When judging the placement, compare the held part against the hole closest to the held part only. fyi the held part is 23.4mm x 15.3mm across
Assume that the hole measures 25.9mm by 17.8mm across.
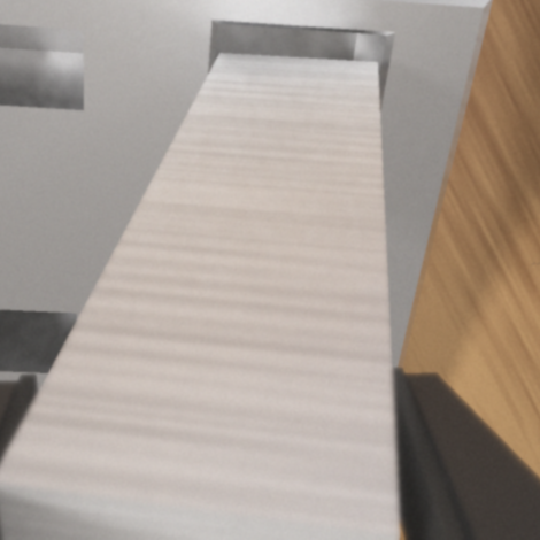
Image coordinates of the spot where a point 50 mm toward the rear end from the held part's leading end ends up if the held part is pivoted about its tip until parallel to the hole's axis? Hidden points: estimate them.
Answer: (339, 341)
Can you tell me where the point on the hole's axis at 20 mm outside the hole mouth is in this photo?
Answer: (309, 149)
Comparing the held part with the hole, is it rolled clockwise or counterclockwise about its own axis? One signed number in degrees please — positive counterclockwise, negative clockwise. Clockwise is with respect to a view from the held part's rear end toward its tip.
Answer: 4.2
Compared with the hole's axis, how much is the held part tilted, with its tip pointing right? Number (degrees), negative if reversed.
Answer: 8.3
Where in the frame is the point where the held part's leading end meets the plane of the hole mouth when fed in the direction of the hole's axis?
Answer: (293, 91)
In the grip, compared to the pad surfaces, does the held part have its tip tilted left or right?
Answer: Right
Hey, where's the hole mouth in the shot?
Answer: (296, 85)
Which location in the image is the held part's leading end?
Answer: (295, 105)
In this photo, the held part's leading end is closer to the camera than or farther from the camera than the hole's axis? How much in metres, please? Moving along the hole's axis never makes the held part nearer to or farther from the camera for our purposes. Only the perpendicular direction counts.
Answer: Farther, 0.0010 m
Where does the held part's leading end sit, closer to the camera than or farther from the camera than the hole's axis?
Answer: Farther
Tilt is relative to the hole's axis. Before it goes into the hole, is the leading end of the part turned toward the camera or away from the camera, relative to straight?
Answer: away
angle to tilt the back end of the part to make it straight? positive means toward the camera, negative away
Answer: -7.0°
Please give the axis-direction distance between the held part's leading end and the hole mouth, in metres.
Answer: 0.0047 m
